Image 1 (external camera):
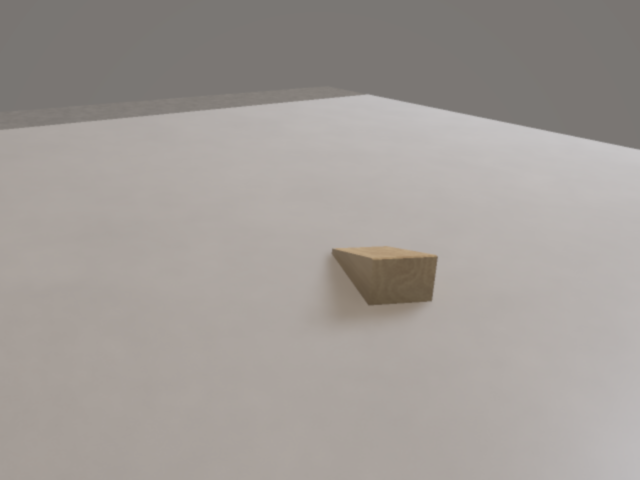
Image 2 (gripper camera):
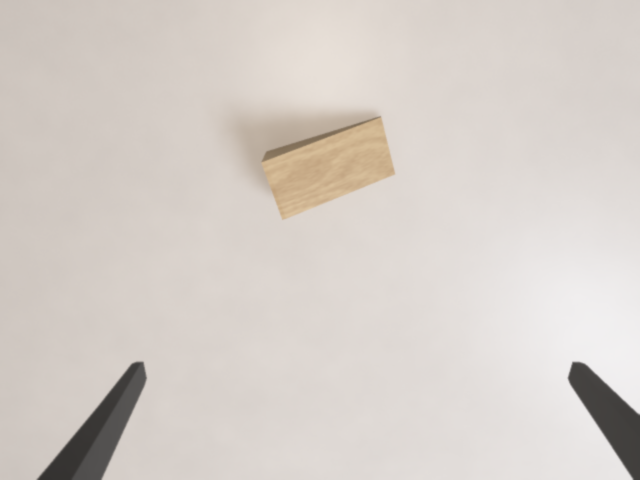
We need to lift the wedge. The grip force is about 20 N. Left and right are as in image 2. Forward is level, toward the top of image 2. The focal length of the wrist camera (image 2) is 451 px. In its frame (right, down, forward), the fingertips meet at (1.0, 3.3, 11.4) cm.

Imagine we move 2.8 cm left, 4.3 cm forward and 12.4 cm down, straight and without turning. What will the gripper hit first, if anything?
Nothing

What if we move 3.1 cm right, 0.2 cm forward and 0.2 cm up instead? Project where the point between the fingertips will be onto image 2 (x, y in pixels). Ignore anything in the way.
(483, 367)

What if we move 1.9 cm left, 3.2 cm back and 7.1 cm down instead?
(296, 317)

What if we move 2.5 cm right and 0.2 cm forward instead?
(457, 363)

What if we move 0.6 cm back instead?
(357, 388)

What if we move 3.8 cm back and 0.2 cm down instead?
(352, 470)

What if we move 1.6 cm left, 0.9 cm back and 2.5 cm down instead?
(298, 338)

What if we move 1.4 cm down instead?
(354, 337)
